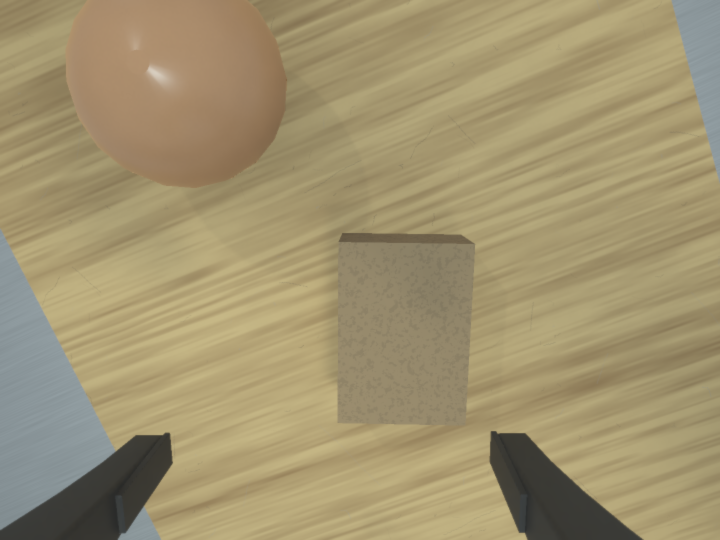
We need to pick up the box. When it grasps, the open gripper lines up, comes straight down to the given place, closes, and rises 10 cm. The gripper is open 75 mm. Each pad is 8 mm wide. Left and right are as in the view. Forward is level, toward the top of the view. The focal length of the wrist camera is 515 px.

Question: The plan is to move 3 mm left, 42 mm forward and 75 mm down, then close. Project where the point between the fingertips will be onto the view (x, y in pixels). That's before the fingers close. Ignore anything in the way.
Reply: (336, 232)

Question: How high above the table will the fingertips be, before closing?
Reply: 5 mm

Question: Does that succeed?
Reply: No.

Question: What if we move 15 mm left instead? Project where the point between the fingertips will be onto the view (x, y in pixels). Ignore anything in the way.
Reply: (268, 446)

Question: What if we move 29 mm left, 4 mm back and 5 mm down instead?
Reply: (214, 450)

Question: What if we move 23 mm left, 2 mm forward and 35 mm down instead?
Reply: (263, 380)

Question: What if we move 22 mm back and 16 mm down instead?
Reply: (334, 491)

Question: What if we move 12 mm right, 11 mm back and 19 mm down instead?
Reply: (380, 447)

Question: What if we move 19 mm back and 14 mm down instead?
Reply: (334, 483)
